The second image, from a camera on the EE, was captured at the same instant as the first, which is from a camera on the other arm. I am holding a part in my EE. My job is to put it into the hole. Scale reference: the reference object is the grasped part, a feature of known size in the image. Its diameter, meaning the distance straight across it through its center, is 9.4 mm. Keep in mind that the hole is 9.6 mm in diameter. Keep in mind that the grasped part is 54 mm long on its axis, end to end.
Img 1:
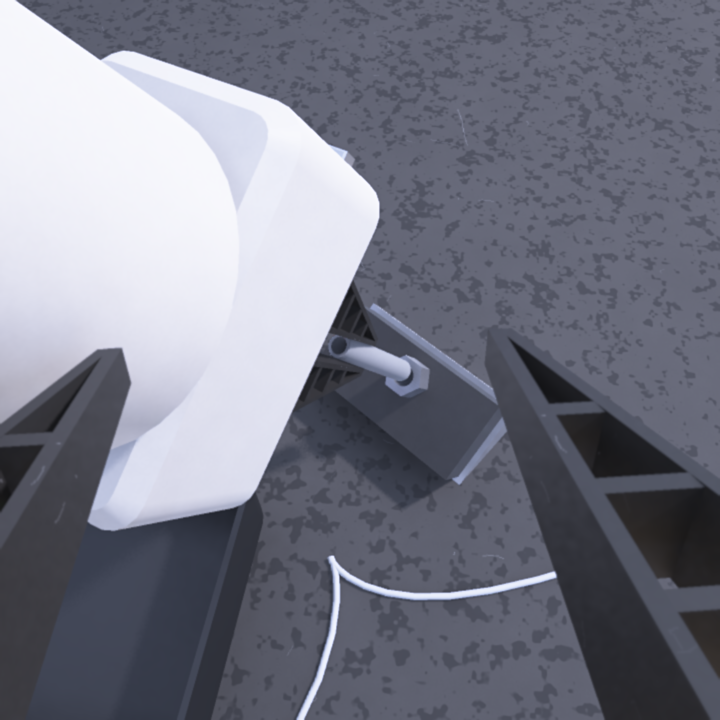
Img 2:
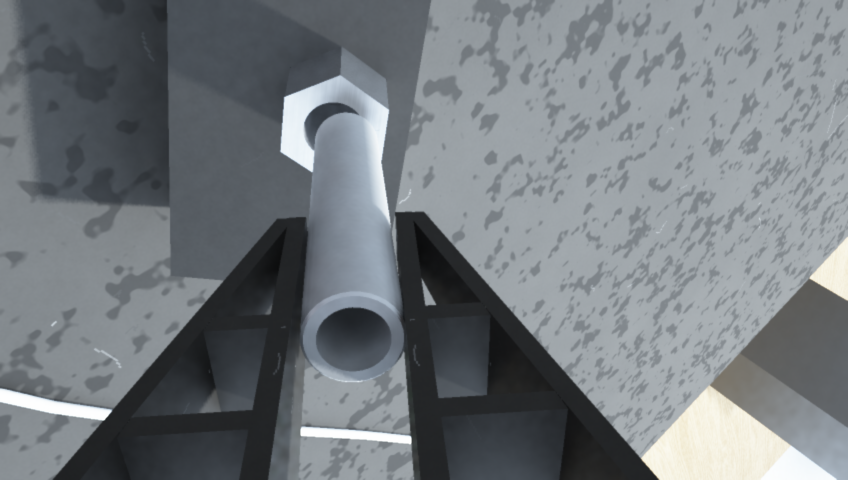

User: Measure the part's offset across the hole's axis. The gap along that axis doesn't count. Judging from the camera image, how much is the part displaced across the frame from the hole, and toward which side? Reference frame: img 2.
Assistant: 1.9 mm toward the right
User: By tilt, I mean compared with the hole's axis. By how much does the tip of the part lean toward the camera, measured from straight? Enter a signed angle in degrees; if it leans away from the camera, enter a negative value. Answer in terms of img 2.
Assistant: -7.5°
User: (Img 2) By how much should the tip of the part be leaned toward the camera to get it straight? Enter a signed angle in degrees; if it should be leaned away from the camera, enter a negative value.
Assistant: 7.5°
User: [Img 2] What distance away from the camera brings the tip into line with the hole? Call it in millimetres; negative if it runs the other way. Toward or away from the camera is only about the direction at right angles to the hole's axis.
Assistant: 0.6
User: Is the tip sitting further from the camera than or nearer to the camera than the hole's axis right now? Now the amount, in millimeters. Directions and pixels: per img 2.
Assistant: 0.6 mm nearer
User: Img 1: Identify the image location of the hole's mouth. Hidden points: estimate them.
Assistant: [403, 375]
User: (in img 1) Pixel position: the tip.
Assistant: [400, 370]
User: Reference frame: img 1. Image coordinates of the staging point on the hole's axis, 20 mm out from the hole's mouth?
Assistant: [388, 371]
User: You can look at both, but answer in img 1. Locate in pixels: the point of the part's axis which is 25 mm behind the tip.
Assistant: [375, 360]
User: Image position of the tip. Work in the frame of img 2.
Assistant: [346, 143]
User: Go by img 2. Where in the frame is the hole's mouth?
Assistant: [334, 131]
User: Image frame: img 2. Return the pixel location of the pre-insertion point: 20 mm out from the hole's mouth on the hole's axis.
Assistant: [330, 194]
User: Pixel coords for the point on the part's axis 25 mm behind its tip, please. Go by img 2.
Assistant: [348, 208]
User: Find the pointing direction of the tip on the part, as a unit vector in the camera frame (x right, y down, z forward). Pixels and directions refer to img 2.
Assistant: [-0.10, -0.44, 0.89]
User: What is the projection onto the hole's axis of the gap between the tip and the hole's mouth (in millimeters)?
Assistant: 5.2
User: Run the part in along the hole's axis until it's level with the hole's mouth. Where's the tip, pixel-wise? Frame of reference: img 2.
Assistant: [346, 128]
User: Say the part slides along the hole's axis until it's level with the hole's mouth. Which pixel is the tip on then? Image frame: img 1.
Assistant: [404, 371]
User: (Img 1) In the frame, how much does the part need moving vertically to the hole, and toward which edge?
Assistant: 2.0 mm, toward the bottom edge
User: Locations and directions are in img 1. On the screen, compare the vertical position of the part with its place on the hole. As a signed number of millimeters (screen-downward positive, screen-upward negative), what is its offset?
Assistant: -2.0 mm
